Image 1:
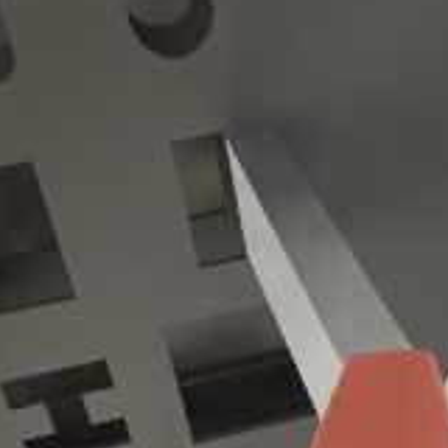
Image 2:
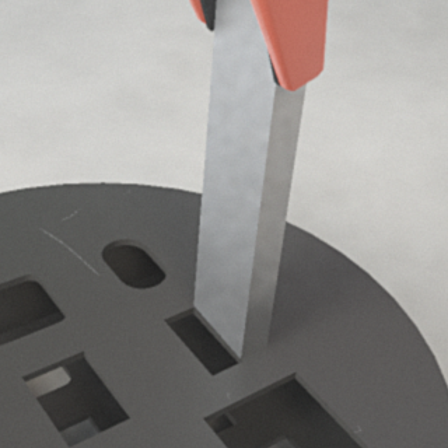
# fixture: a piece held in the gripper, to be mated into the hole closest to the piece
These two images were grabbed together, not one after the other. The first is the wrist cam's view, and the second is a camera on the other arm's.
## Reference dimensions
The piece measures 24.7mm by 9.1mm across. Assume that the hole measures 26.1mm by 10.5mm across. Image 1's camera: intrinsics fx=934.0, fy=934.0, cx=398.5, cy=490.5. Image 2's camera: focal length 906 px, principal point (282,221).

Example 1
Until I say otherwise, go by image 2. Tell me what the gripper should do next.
Shift the piece 8 mm left and 6 mm closer to the camera. Then push it straight in.
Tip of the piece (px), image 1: (259,193)
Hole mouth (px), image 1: (211,202)
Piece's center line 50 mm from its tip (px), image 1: (321,311)
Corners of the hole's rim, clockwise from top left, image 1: (170,141), (225,131), (249,258), (199,268)
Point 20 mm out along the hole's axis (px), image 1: (228,241)
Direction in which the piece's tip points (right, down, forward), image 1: [-0.31, -0.61, 0.73]
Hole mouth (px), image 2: (202,340)
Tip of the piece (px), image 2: (229,325)
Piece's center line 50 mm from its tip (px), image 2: (244,191)
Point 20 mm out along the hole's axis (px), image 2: (205,288)
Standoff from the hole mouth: 1 mm
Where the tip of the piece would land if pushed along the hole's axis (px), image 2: (229,327)
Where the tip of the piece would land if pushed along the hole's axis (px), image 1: (258,191)
